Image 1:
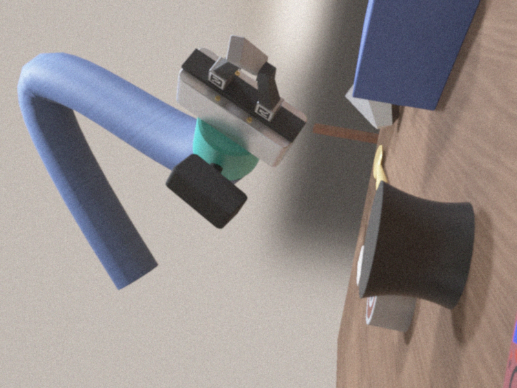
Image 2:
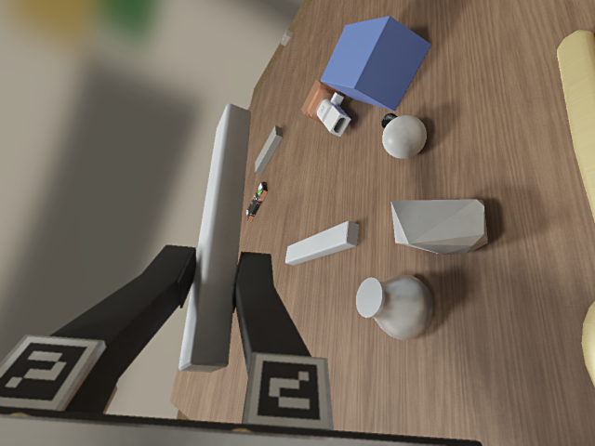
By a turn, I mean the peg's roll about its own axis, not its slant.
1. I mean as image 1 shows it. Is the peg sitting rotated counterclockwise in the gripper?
Yes
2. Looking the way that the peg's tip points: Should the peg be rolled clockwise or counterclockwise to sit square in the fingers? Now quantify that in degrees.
23° counterclockwise
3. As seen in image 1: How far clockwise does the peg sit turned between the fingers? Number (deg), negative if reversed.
-23
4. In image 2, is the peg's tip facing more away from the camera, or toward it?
Away
